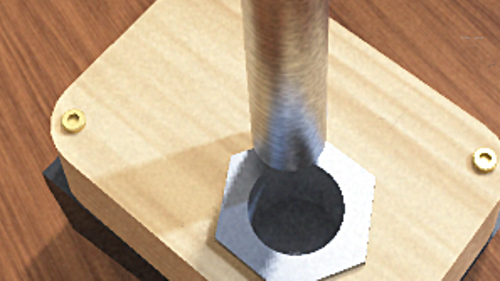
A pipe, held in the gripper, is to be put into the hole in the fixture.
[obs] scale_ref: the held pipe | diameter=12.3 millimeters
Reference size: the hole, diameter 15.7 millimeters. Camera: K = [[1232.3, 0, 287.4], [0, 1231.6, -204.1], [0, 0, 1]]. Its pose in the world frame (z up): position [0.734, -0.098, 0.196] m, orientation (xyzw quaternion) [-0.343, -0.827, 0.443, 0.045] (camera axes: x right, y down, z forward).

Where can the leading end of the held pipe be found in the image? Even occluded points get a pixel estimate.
(289, 135)
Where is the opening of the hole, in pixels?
(296, 207)
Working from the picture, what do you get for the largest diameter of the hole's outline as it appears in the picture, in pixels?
98 px
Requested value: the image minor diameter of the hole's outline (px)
94 px
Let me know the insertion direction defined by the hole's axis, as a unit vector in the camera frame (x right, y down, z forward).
[0.01, 0.65, 0.76]
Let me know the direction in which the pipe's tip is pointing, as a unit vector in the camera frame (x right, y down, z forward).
[0.02, 0.66, 0.75]
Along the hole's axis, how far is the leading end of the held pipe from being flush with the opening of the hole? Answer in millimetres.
4.8 mm
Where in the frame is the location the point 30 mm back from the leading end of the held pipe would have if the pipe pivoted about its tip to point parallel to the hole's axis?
(287, 42)
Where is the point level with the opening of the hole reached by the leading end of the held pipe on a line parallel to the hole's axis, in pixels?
(289, 148)
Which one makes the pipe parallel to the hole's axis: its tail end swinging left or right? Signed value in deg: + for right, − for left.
0
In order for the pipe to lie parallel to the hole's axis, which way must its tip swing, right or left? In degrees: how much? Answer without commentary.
0°
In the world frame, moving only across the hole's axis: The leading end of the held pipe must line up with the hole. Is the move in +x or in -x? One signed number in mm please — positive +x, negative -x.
5.6
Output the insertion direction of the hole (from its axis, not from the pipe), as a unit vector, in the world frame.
[0.05, -0.28, -0.96]
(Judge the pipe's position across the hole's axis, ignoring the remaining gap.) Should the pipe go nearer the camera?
Yes
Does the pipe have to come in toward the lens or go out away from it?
in
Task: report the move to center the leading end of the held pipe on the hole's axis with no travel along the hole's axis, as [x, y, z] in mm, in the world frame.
[5.6, 8.1, -2.1]
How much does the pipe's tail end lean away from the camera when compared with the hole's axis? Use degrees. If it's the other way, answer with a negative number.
1
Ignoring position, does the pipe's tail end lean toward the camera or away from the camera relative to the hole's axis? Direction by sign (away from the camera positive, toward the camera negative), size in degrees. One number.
1
